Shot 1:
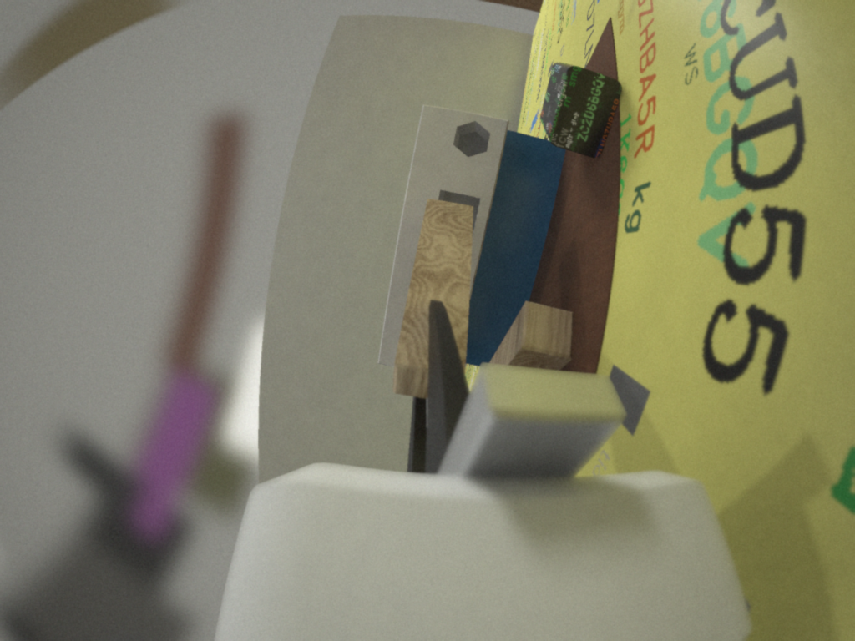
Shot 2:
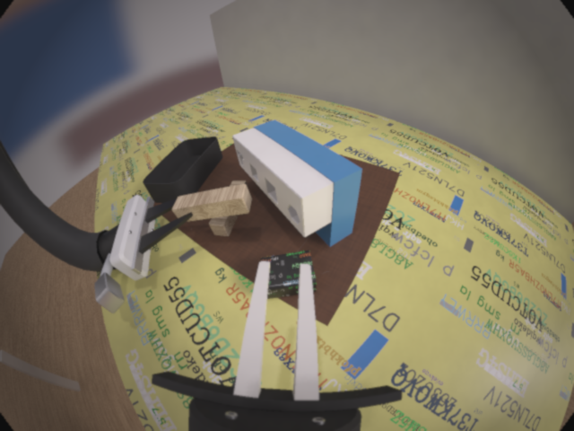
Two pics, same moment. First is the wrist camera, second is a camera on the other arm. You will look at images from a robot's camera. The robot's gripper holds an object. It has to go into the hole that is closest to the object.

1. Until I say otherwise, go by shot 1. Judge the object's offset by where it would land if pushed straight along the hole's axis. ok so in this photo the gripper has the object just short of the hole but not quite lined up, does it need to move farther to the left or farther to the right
farther to the right

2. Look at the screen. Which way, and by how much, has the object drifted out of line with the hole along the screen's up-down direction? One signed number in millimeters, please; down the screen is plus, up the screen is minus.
+1.7 mm

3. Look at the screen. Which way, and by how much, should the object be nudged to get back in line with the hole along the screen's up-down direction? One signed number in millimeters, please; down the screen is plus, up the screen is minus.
-1.7 mm

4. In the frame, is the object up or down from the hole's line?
It's down from the line in the frame.

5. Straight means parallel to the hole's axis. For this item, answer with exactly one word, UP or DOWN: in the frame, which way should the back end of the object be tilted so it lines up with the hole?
UP

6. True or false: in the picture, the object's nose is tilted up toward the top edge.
True
